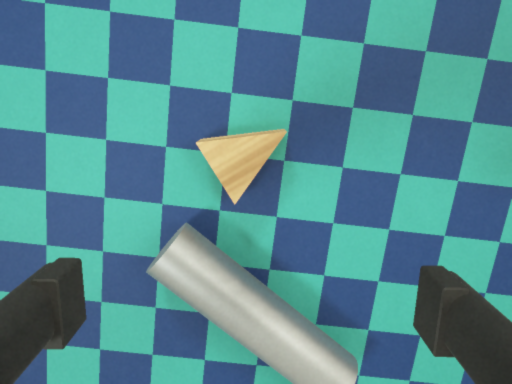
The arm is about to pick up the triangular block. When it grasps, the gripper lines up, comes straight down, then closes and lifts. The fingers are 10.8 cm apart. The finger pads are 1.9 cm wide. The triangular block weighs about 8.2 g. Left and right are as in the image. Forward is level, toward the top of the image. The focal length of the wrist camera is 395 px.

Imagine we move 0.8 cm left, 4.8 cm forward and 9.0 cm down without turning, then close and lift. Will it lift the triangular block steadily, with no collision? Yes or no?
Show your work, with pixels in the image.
Open fingertips: (132, 122) and (340, 127)
Their height above the table: 0.4 cm
Way in: clear.
The fingers overlap it by 1.4 cm from their tips.
Width at the pads: 4.3 cm
Once gripped, the pads press on it head-on.
Weight: about 8.2 g
Center of mass: (239, 157), 1.1 cm horizontally from the middle of where it's gripped
The pads can hold that.
Answer: Yes

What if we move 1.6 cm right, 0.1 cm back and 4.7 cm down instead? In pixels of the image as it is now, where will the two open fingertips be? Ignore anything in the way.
(165, 240) and (409, 246)

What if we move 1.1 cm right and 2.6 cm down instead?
(140, 257) and (416, 263)

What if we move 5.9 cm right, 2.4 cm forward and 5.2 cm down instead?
(264, 183) and (508, 189)
